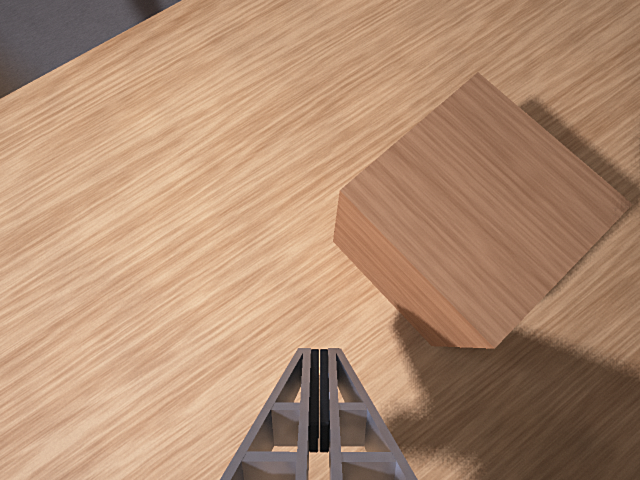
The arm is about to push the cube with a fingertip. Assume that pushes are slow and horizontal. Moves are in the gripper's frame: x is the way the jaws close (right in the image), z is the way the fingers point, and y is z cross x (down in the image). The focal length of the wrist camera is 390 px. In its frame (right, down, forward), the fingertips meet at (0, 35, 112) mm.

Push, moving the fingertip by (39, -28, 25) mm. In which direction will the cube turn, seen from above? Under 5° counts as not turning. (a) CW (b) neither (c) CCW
b
